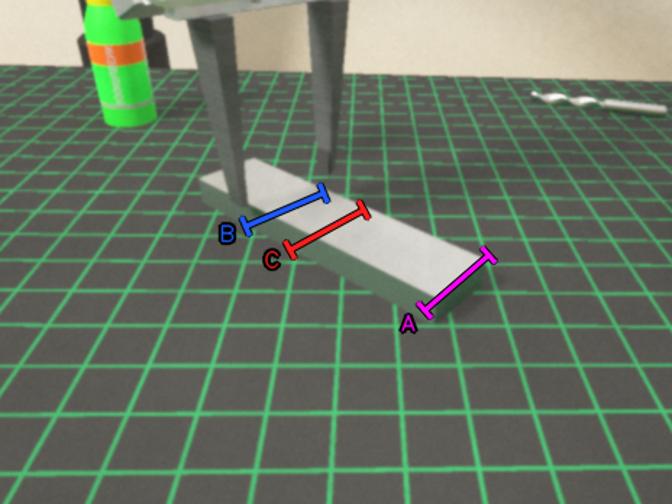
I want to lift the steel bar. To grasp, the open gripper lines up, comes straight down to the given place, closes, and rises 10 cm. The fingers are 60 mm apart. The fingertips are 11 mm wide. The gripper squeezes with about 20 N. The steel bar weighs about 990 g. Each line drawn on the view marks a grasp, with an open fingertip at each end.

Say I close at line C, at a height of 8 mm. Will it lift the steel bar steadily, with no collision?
Yes.
